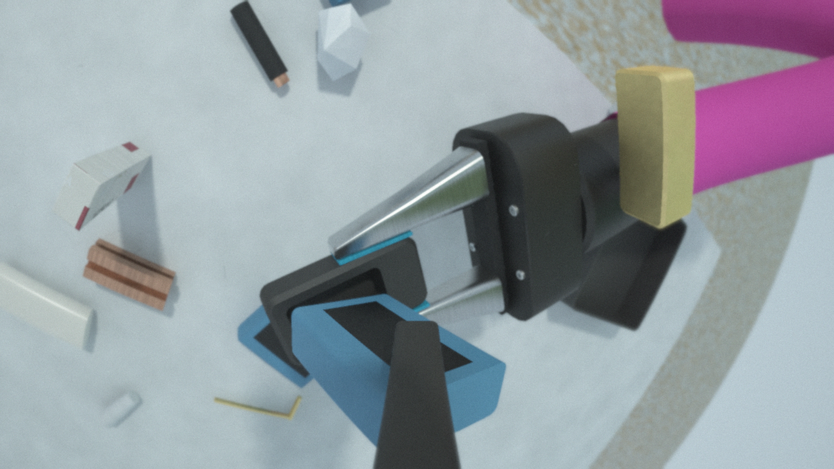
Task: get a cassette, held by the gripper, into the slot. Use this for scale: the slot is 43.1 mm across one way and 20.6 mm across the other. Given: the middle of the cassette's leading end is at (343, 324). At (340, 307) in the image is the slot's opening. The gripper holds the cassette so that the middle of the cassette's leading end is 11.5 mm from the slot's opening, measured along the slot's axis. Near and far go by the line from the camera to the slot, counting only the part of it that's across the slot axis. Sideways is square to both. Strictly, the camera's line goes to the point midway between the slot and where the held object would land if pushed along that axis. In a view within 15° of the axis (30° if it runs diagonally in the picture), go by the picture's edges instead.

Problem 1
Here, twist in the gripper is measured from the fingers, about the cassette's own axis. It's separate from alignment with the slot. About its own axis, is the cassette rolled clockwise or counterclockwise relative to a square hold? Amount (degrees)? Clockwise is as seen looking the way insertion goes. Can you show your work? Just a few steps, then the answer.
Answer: Across its leading end, its midline runs from (342, 346) to (344, 300)
Square in the fingers, that would run from (345, 345) to (341, 301)
So it's rolled about 7° clockwise
So: clockwise, 7°

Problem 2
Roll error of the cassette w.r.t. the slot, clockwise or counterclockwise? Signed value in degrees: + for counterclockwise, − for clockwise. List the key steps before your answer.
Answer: Across its leading end, its midline runs from (342, 346) to (344, 300)
Matched to the slot, that would run from (350, 343) to (335, 303)
So it's rolled about 22° clockwise
So: -22

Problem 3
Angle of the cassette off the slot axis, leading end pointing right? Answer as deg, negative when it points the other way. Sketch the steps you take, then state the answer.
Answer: Leading end at (343, 324)
50 mm back along its center line: (424, 389)
If it were straight, that would be at (406, 401)
The difference has a component of 20.7 px right
At about 3.39 px/mm, that's 20.7 / 3.39 = 6.1 mm
Its back end leans asin(6.1 / 50) = 7° that way, so its leading end points left
So: -7
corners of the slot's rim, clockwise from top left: (283, 310), (378, 265), (390, 304), (302, 349)
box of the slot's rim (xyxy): [283, 265, 390, 349]
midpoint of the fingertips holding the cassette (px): (417, 374)
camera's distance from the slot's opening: 16.6 cm
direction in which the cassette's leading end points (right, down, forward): [-0.61, -0.22, 0.76]
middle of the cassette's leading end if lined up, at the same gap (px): (350, 320)
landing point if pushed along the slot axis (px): (332, 311)
